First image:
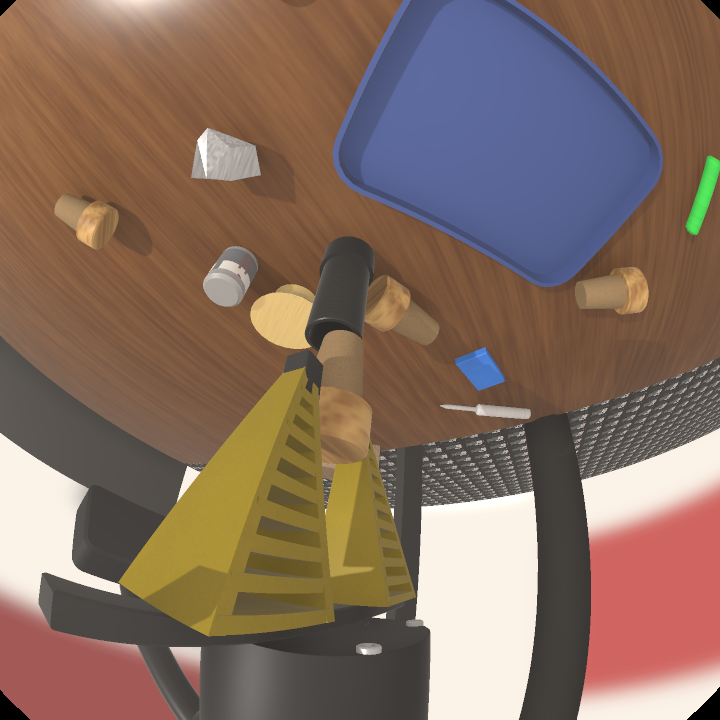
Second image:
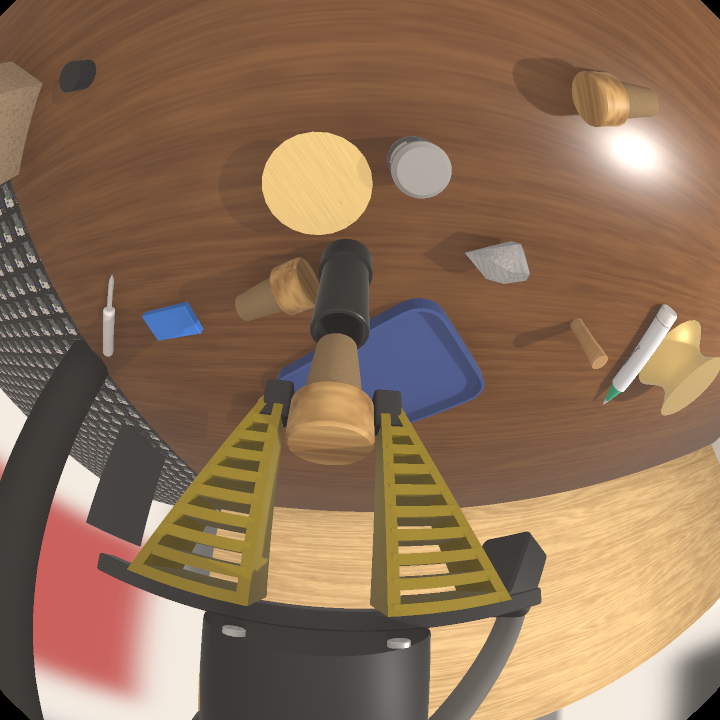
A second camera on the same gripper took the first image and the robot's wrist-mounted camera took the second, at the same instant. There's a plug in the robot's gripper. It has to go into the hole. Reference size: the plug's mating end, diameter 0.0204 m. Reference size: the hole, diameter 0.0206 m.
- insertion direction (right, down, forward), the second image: [0.02, -0.71, 0.70]
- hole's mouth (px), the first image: [333, 338]
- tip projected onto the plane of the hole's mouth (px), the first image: [344, 336]

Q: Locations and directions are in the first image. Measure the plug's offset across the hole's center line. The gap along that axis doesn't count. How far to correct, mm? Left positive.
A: 4.6 mm

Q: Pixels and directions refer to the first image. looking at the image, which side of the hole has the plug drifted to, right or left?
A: right
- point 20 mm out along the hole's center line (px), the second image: [336, 370]
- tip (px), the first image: [343, 344]
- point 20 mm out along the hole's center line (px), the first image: [325, 378]
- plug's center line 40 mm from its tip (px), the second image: [330, 434]
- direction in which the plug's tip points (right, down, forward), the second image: [0.01, -0.70, 0.71]
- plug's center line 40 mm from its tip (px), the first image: [326, 436]
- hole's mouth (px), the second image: [339, 332]
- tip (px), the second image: [336, 348]

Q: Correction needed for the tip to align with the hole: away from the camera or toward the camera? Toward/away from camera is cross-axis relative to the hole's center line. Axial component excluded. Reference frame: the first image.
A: away

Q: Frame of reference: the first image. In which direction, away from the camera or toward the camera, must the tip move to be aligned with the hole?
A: away
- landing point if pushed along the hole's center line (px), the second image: [337, 341]

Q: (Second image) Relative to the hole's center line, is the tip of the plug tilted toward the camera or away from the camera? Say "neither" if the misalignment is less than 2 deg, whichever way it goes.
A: neither
